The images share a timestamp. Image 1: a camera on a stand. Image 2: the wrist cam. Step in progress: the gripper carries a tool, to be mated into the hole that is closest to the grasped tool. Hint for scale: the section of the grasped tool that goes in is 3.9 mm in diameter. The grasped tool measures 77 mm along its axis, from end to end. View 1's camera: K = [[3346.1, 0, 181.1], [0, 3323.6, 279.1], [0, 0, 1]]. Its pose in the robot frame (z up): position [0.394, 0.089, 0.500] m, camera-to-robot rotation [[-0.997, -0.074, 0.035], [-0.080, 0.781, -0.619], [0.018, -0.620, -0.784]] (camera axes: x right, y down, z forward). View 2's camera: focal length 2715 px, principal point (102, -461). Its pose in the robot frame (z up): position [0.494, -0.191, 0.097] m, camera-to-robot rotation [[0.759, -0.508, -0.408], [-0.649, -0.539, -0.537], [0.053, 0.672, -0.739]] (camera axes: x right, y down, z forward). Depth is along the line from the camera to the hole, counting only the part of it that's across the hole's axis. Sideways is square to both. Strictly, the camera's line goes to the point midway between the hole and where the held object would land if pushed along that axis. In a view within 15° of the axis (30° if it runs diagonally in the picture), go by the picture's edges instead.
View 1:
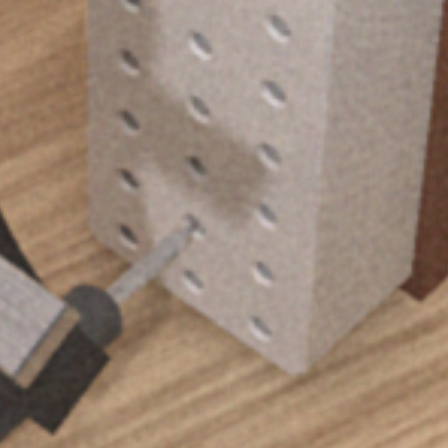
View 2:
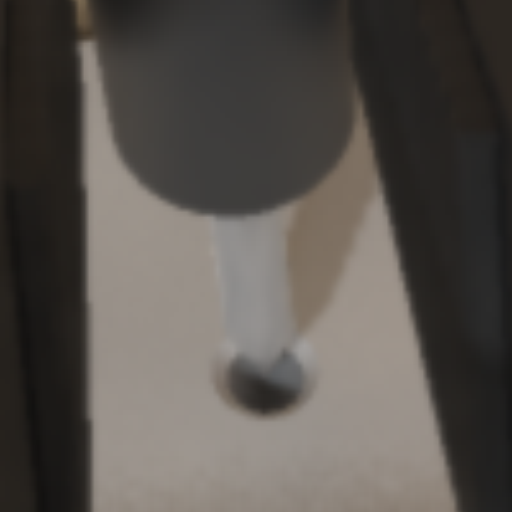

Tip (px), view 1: (193, 226)
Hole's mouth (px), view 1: (194, 226)
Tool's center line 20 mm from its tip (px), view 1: (125, 286)
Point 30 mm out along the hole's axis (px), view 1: (86, 320)
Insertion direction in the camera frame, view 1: [0.66, -0.58, 0.48]
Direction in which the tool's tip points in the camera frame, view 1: [0.63, -0.56, 0.54]
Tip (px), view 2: (265, 372)
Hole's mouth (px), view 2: (265, 370)
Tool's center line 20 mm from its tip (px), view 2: (242, 190)
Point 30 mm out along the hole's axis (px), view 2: (249, 51)
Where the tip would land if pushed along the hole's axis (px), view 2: (265, 374)
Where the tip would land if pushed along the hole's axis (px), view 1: (194, 226)

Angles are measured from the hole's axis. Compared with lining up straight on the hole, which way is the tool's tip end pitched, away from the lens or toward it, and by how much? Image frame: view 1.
Away from the lens, 4°

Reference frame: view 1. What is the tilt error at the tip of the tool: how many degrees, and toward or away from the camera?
4° away from the camera

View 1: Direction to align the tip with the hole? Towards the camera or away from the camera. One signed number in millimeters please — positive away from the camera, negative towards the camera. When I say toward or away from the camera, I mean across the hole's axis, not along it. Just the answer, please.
0.2
